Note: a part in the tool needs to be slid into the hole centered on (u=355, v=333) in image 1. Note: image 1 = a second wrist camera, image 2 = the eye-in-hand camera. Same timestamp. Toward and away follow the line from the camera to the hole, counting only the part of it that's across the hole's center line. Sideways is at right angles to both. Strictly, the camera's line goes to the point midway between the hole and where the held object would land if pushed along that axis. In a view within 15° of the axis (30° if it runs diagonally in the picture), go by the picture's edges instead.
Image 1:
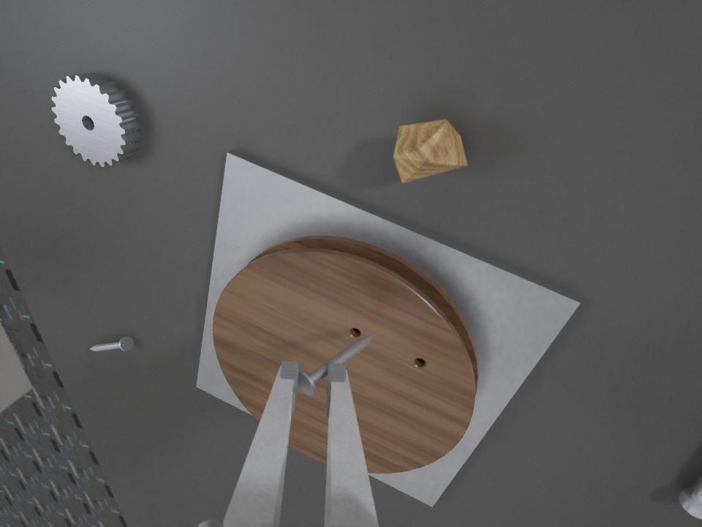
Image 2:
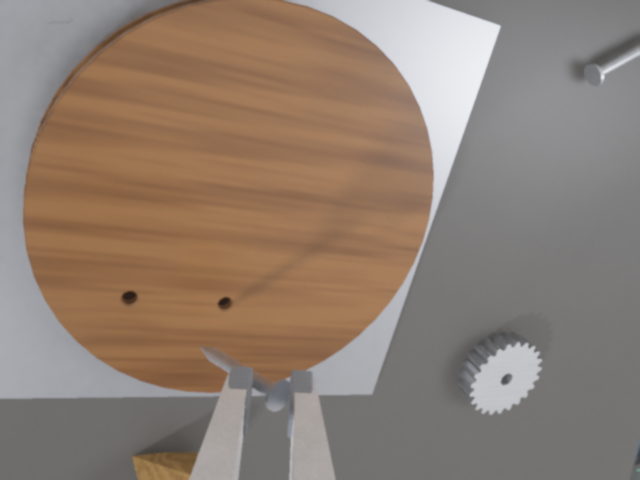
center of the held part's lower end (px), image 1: (373, 334)
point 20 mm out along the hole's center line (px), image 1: (337, 365)
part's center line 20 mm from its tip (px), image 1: (335, 362)
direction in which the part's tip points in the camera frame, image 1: [0.69, -0.39, 0.61]
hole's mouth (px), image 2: (225, 304)
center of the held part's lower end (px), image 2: (200, 346)
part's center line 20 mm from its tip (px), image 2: (244, 374)
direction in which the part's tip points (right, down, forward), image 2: [-0.72, -0.25, 0.64]
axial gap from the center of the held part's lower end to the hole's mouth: 8 mm
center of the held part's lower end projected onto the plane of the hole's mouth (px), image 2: (195, 332)
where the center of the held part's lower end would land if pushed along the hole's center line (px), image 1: (379, 322)
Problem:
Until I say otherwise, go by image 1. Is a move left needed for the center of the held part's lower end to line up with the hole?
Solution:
yes
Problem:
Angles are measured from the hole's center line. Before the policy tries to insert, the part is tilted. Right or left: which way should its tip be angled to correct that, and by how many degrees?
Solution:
Left, 22 degrees
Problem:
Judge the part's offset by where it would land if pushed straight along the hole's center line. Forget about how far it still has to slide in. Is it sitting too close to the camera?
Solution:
Yes
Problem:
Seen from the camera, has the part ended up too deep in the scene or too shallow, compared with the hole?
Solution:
Too shallow
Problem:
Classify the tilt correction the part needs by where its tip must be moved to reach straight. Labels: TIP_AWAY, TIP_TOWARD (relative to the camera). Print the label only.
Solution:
TIP_AWAY
